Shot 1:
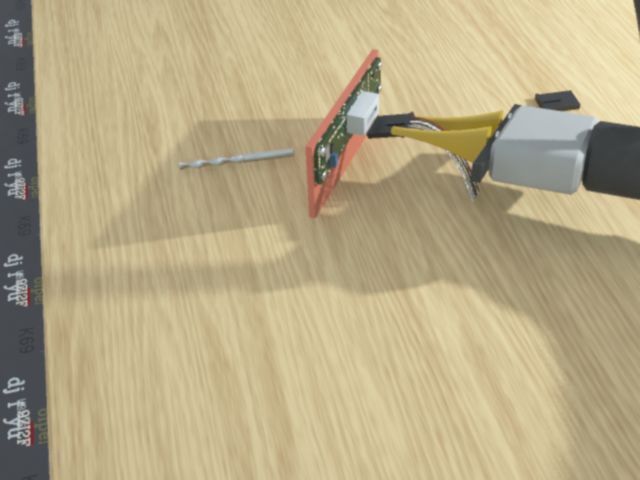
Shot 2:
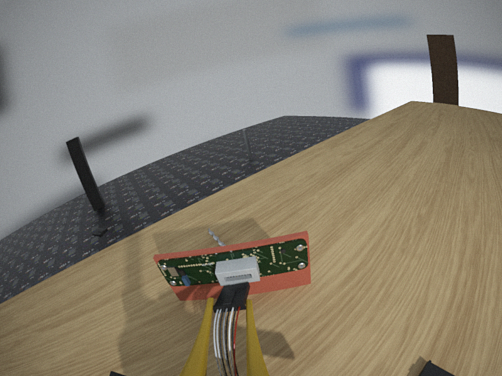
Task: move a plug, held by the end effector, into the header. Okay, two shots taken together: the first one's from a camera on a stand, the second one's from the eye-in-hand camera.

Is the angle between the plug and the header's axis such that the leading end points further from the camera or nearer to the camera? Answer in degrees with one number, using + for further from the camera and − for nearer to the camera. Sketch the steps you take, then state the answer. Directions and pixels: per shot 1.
If it were straight, the plug would be seen about 74° from end-on
It's seen about 58° from end-on
Its rear end leans 74 - 58 = 16° nearer to the camera, so its leading end points further from the camera
=> 16
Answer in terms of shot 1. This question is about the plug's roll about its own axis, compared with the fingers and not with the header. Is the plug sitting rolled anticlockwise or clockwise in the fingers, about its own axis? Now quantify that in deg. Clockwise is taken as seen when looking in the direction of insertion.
anticlockwise, 19°
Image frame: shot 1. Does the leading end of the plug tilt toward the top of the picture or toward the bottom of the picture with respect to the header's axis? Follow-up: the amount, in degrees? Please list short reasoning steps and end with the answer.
Leading end at (372, 127)
20 mm back along its center line: (399, 125)
If it were straight, that would be at (401, 133)
The difference has a component of 7.2 px toward the top of the picture
At about 1.58 px/mm, that's 7.2 / 1.58 = 4.6 mm
Its rear end leans asin(4.6 / 20) = 13° that way, so its leading end points toward the bottom of the picture
=> down, 13°
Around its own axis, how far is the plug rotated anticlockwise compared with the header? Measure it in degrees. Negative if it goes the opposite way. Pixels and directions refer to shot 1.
6
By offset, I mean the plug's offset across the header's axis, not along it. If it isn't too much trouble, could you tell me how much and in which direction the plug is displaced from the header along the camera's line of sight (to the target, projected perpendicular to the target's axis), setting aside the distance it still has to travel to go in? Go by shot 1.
2.4 mm away from the camera
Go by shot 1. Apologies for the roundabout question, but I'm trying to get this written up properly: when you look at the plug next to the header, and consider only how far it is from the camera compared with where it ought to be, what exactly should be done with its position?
Move it closer to the camera
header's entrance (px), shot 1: (371, 115)
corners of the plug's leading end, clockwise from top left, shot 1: (376, 115), (379, 120), (368, 139), (365, 133)
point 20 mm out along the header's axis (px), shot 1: (401, 120)
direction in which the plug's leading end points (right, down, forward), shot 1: [-0.82, -0.01, 0.57]
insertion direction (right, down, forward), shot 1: [-0.93, -0.23, 0.30]
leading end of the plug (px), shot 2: (236, 286)
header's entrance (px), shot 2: (237, 277)
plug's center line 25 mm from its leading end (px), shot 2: (229, 306)
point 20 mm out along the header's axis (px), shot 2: (237, 300)
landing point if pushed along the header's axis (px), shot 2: (236, 285)
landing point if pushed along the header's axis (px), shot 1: (370, 126)
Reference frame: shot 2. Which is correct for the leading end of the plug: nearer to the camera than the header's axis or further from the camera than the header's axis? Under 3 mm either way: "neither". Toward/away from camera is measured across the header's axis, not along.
further
